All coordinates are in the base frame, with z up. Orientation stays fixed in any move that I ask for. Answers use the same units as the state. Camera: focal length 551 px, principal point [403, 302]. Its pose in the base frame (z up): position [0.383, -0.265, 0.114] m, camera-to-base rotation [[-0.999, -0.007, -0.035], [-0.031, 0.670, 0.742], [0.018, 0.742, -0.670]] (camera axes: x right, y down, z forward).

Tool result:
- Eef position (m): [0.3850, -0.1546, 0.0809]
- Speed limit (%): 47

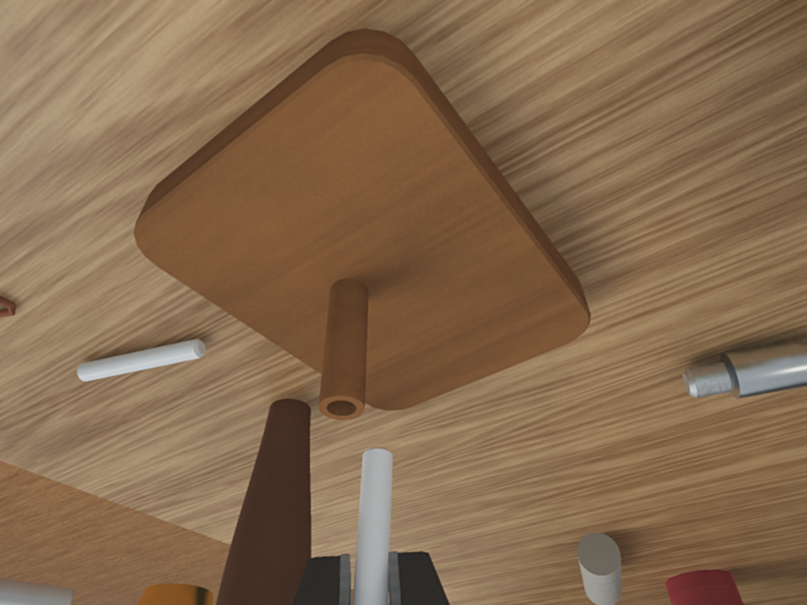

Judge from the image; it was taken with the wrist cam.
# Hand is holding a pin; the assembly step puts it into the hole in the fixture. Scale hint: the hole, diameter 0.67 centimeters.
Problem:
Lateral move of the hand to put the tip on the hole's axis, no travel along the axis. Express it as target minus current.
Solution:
[0.0082, 0.0000, 0.0000]
